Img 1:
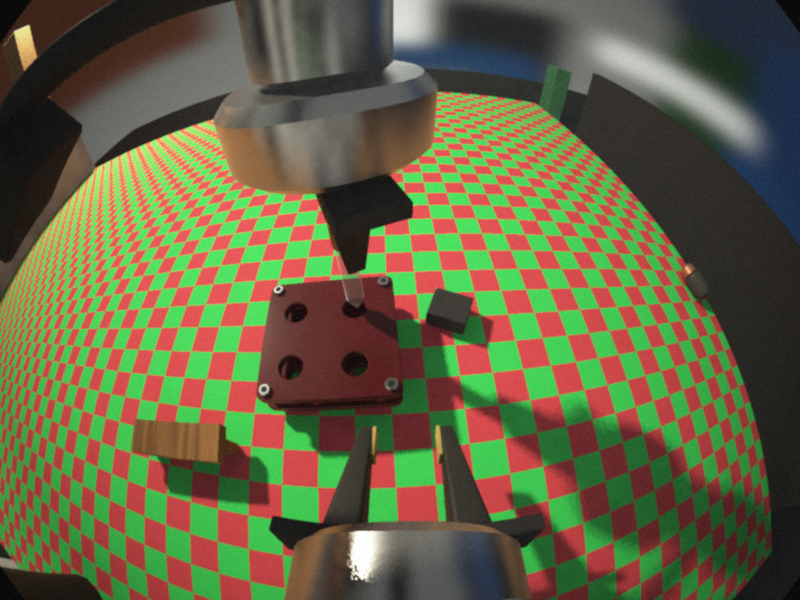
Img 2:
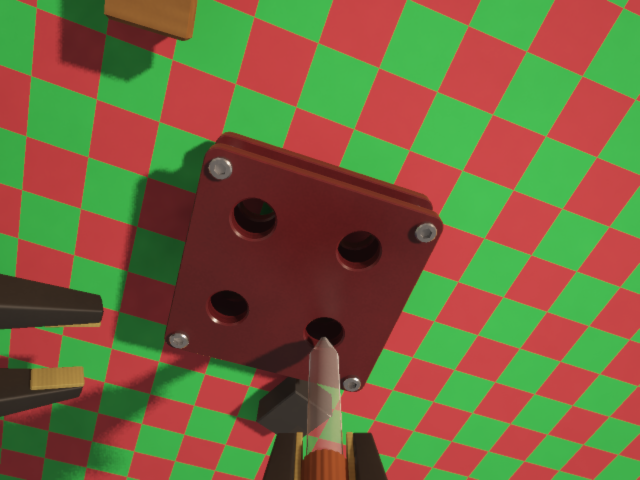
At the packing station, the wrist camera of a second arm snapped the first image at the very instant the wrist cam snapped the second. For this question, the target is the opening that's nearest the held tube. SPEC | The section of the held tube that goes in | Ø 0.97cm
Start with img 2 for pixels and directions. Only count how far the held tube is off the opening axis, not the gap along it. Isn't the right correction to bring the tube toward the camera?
Yes
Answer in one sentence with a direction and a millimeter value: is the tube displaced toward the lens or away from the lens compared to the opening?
It is displaced 2 mm away from the lens.
